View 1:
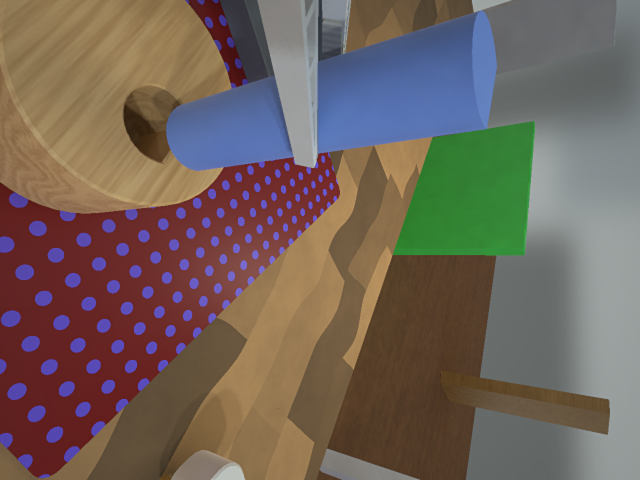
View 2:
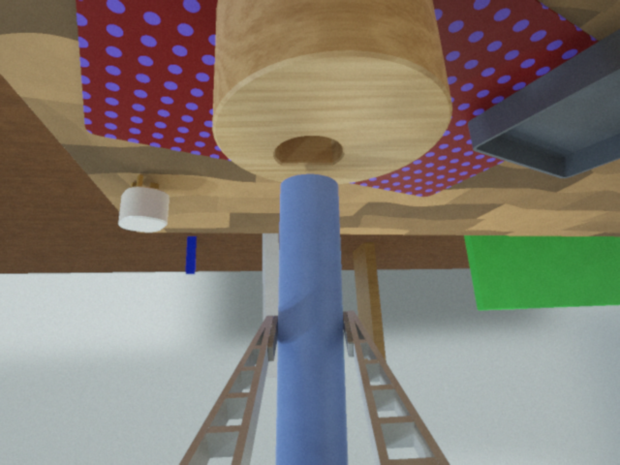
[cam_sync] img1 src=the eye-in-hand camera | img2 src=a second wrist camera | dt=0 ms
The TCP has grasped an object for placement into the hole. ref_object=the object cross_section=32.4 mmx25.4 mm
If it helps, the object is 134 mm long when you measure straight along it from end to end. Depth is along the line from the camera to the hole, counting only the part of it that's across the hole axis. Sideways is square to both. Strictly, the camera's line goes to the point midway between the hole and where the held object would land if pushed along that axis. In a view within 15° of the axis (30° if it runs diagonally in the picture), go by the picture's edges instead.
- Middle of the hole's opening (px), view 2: (309, 154)
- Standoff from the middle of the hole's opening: 13.5 mm
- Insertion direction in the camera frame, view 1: [-0.83, 0.02, 0.55]
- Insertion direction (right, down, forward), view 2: [-0.05, -0.95, 0.30]
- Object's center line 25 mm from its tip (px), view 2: (309, 229)

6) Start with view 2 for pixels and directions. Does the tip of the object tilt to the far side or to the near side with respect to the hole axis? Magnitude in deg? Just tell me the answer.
0.7 deg to the far side
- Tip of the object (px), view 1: (195, 137)

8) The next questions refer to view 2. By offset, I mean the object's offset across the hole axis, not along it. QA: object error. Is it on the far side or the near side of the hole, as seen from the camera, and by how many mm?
Far side, 12.0 mm

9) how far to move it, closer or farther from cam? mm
closer, 12.0 mm

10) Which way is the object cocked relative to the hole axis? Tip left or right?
Right

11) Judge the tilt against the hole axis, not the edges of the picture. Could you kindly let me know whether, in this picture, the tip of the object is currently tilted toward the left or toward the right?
The tip is tilted toward the right.
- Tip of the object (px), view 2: (309, 186)
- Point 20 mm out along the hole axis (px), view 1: (187, 116)

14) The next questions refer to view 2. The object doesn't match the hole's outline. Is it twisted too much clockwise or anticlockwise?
anticlockwise

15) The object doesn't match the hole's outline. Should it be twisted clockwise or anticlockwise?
clockwise
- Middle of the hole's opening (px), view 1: (160, 124)

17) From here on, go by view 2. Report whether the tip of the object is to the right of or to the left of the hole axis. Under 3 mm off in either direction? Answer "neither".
neither
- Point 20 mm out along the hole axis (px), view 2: (310, 189)
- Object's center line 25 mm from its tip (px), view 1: (230, 130)
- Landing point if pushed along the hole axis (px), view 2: (308, 164)
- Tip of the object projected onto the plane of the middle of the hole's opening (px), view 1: (178, 142)
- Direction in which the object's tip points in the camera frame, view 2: [-0.01, -0.95, 0.31]
